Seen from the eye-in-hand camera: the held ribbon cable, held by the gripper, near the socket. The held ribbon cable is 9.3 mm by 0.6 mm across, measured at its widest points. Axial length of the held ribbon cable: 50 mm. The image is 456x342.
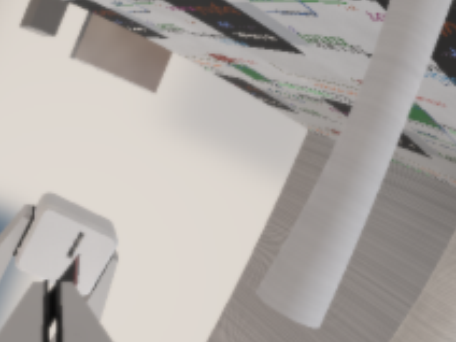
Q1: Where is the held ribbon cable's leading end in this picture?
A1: [78, 268]
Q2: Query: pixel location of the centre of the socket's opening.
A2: [75, 245]
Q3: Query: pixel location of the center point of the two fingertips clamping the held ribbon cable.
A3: [52, 305]
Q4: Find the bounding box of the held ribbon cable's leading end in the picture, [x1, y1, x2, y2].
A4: [76, 253, 80, 282]
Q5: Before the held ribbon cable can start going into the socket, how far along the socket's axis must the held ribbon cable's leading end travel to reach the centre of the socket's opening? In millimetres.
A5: 20 mm
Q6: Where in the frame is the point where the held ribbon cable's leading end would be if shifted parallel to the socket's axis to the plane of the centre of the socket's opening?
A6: [75, 245]
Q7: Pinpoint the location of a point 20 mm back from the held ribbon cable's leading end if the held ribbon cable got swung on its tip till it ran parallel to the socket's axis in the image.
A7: [81, 297]
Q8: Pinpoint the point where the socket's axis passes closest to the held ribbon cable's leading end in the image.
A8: [77, 268]
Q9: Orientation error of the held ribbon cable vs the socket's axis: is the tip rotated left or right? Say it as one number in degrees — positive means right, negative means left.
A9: 9
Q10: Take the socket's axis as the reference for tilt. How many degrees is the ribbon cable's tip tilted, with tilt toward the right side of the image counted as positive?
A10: 9°
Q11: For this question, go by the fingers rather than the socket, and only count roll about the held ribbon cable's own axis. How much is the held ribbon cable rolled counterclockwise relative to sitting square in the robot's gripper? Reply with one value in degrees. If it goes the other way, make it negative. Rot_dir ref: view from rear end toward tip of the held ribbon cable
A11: -3
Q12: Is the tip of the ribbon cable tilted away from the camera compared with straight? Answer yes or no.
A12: yes
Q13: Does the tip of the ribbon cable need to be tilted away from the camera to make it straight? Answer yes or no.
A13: no
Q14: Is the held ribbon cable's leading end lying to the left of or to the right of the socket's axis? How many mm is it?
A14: 0 mm
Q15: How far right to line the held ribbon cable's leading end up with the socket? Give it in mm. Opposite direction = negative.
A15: 0
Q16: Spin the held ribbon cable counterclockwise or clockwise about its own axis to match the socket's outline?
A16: clockwise
